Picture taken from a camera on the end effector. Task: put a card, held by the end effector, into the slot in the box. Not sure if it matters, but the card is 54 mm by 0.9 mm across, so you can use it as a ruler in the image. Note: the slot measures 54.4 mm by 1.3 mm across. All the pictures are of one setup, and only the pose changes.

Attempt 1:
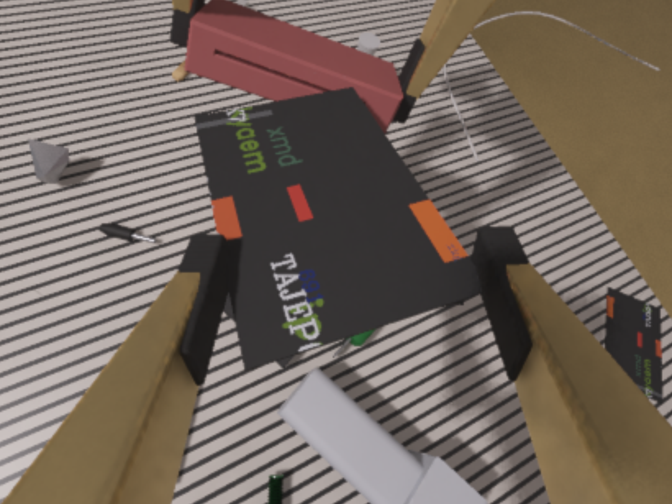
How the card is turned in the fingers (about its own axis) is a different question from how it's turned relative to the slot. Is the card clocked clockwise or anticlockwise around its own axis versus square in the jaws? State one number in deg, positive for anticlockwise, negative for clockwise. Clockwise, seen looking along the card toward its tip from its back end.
-3

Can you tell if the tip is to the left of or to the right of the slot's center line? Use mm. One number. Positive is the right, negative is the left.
-3.4

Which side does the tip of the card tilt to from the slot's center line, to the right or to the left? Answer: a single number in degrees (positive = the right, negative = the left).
-21

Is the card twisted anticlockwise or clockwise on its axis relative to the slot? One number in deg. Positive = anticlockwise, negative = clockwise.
+22

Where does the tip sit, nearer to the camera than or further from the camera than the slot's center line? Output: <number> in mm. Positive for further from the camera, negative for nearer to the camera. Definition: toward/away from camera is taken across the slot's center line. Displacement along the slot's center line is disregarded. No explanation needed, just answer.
+3.1
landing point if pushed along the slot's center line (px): [281, 85]
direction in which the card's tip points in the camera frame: [-0.33, -0.71, 0.62]

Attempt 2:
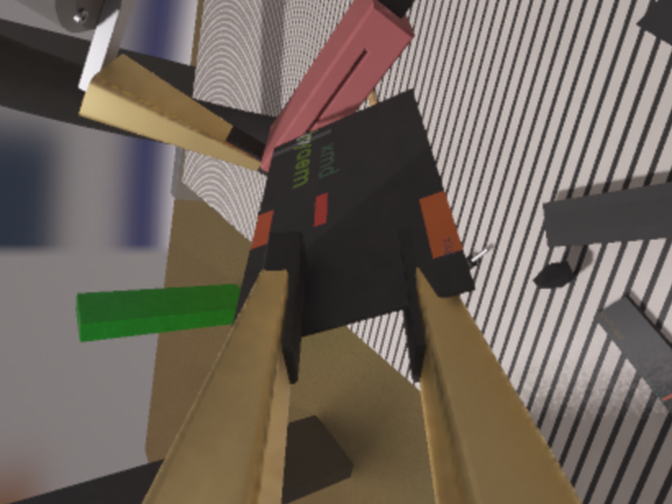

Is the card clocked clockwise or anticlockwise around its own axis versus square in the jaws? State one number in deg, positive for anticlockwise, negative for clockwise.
+23

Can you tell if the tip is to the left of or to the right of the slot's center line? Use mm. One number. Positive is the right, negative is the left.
+6.2

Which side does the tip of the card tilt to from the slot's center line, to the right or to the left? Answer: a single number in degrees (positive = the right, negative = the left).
0

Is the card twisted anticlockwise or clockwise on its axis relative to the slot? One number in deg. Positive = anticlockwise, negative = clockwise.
-30

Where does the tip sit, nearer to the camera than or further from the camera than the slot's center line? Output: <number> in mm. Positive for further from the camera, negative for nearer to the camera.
-2.4
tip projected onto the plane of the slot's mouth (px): [339, 106]
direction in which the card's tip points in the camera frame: [0.01, -0.65, 0.76]

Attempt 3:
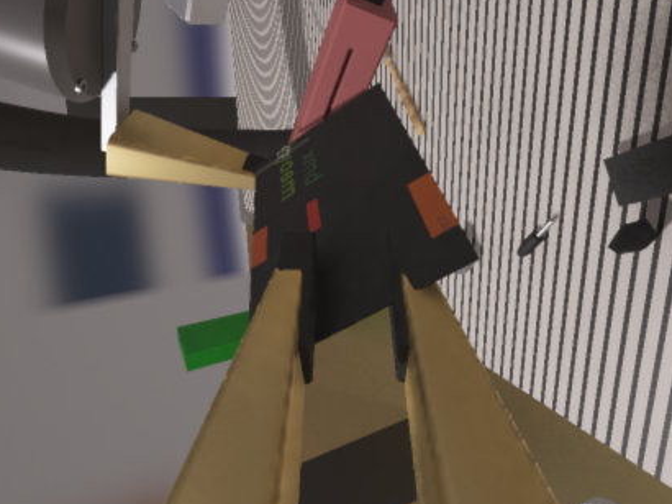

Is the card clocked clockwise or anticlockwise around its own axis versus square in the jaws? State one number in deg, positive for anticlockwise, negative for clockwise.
+31

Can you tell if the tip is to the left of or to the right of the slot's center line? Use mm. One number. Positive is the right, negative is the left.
-3.4

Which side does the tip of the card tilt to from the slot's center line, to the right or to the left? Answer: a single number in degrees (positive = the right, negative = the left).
-8

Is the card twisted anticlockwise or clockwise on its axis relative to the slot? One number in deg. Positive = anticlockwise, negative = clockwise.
-36
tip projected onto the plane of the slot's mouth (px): [315, 119]
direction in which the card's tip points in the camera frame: [-0.13, -0.62, 0.78]
